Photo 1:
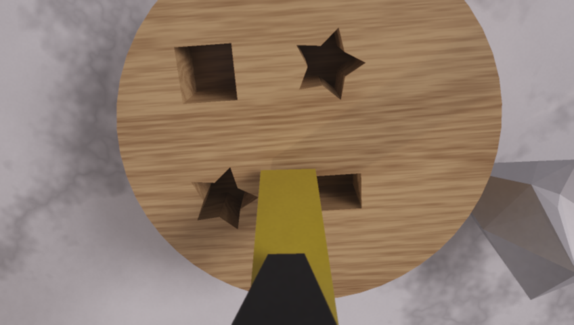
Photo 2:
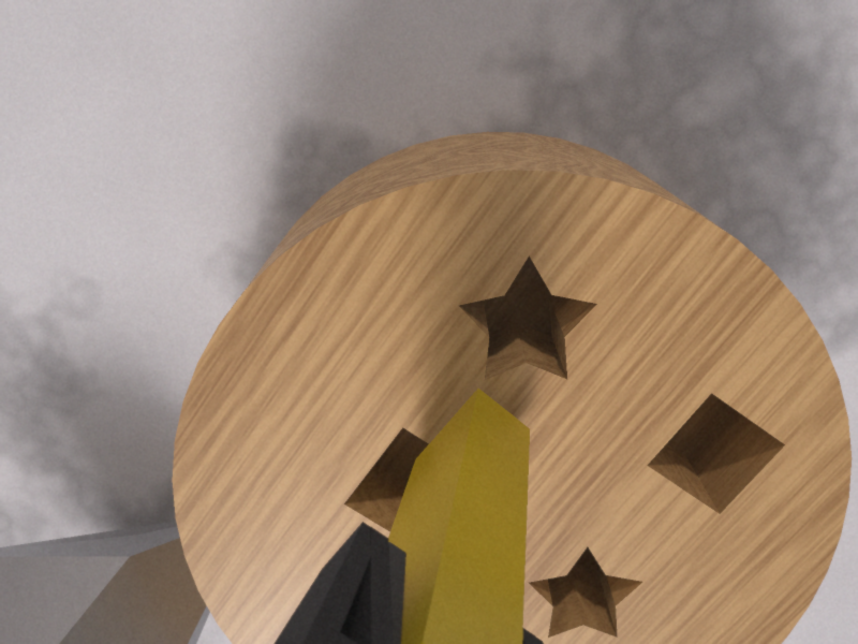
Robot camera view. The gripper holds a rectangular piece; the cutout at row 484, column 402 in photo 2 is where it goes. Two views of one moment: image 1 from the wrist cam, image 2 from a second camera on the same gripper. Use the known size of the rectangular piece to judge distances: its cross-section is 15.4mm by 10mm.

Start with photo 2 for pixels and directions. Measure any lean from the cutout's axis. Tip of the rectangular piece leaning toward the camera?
No
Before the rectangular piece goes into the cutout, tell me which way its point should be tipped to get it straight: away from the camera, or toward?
Toward
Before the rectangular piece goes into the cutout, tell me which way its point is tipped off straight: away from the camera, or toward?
Away
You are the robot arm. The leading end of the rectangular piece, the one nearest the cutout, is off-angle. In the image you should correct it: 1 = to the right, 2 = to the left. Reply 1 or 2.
2
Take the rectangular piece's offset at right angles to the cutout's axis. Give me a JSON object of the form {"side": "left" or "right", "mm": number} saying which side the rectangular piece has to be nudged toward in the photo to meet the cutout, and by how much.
{"side": "left", "mm": 10.9}
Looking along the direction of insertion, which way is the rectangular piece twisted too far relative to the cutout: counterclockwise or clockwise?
clockwise
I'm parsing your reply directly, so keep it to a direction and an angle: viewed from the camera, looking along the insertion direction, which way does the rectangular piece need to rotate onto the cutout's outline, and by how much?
counterclockwise 3°
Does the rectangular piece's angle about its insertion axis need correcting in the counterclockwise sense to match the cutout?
Yes.
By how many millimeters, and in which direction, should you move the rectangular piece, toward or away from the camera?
8.0 mm away from the camera
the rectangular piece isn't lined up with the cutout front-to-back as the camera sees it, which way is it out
forward, toward the camera
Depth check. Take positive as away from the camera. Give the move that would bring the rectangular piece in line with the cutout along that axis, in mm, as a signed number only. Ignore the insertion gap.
+8.0
